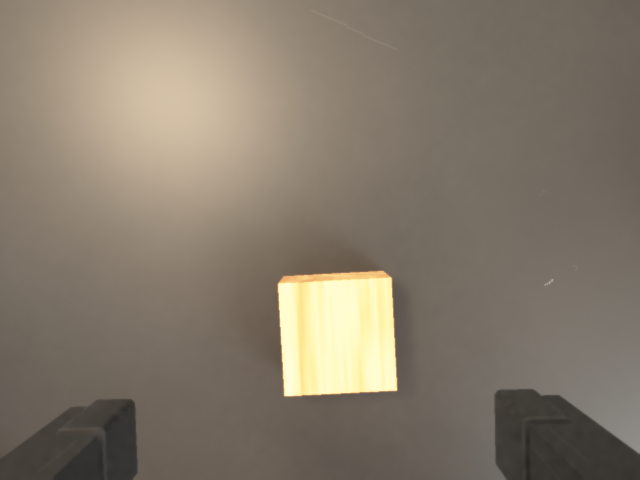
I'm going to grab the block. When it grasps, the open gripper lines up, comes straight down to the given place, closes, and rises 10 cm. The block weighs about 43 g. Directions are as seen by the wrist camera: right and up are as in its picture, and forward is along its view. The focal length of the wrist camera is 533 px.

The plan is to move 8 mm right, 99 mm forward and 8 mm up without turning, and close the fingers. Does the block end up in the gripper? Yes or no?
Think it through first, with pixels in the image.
Open fingertips: (236, 330) and (436, 325)
Their height above the table: 34 mm
Way in: clear.
Between the pads: nothing. They close 3 mm short of it.
Answer: No

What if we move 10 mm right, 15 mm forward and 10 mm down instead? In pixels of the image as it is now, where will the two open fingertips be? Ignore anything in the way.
(194, 453) and (512, 445)

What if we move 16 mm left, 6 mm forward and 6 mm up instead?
(83, 401) and (422, 393)

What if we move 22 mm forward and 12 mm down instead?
(163, 451) and (468, 444)

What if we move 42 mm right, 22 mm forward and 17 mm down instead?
(314, 471) and (619, 464)

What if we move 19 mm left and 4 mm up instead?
(56, 421) and (413, 413)

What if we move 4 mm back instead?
(130, 444) and (500, 435)

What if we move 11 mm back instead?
(119, 455) and (510, 446)
